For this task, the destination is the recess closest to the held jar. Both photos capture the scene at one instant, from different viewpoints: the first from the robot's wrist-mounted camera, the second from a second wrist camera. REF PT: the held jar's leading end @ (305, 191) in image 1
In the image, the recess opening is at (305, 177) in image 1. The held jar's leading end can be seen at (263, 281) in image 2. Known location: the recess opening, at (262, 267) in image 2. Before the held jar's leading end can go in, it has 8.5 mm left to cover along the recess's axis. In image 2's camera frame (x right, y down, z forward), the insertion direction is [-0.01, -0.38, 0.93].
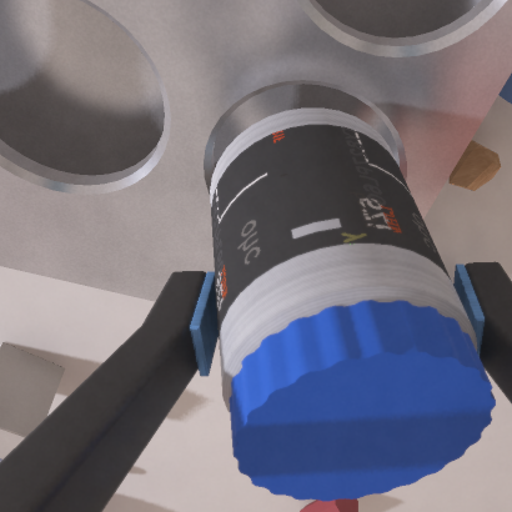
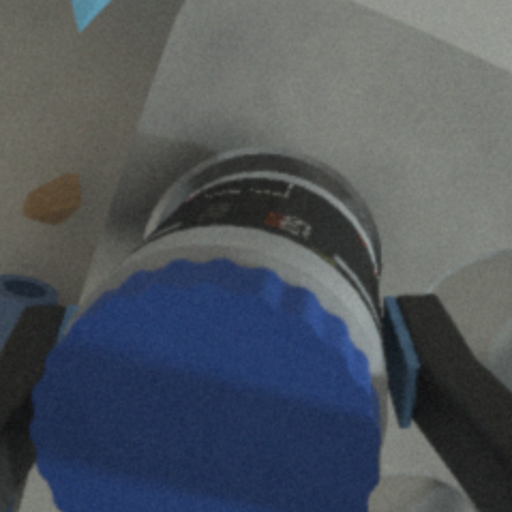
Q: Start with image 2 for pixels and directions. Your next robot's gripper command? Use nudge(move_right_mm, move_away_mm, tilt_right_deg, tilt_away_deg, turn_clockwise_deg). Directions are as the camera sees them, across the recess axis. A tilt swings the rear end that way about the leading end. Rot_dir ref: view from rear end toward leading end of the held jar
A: nudge(0.1, -1.0, 9, 2, 0)
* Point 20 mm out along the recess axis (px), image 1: (304, 218)
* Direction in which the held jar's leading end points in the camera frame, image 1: [-0.18, -0.70, 0.69]
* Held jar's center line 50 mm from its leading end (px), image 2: (232, 367)
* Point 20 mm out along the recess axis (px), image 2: (266, 293)
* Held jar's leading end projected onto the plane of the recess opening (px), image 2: (262, 271)
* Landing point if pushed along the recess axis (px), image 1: (305, 174)
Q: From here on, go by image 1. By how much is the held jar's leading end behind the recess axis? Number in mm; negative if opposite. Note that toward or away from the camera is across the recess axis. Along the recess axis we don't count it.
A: -1.0
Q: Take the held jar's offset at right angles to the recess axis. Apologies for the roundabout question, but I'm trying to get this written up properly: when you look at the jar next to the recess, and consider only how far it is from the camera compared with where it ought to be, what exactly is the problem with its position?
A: It's too close to the camera
